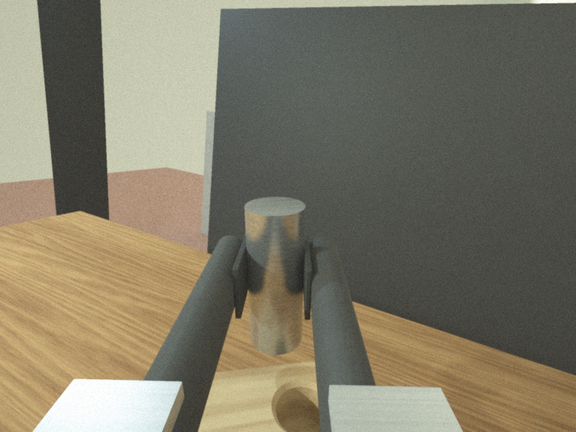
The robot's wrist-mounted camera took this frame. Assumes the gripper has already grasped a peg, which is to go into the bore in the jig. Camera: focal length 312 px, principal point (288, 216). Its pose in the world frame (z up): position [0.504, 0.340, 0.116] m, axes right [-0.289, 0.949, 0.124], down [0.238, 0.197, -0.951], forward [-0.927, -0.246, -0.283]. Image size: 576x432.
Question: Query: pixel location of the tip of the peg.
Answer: (276, 335)

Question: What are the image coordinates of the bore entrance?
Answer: (305, 407)

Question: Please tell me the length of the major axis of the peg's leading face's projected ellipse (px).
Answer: 51 px

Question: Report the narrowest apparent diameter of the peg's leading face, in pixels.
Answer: 36 px

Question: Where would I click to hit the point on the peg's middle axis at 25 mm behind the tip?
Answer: (275, 290)

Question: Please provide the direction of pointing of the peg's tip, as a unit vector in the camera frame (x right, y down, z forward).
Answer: [-0.01, 0.94, 0.35]

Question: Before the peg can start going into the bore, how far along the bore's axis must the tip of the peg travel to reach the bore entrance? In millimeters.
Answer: 15 mm

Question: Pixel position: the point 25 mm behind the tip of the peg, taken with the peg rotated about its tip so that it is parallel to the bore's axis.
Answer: (282, 288)

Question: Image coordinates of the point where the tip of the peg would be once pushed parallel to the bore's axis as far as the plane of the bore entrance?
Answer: (272, 360)

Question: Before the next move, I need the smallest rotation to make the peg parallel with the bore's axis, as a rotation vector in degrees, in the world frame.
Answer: [-5, -5, 0]

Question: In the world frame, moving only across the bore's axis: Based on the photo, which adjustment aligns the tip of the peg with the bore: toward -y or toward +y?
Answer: +y

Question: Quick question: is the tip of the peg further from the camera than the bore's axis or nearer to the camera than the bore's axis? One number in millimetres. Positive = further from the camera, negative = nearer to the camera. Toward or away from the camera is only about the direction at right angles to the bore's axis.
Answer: 22

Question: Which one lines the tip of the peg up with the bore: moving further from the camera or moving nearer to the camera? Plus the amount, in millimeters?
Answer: Nearer, 22 mm

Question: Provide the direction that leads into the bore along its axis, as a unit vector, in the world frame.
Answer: [0.00, 0.00, -1.00]

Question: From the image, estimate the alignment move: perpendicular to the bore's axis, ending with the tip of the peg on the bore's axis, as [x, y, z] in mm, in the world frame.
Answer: [19.1, 21.4, 0.0]

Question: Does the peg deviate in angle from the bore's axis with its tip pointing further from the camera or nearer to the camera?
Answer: Further

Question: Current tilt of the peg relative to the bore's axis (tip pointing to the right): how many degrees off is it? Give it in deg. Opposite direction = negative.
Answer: 6

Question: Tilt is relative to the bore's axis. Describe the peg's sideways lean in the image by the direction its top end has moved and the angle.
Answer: Left, 6°
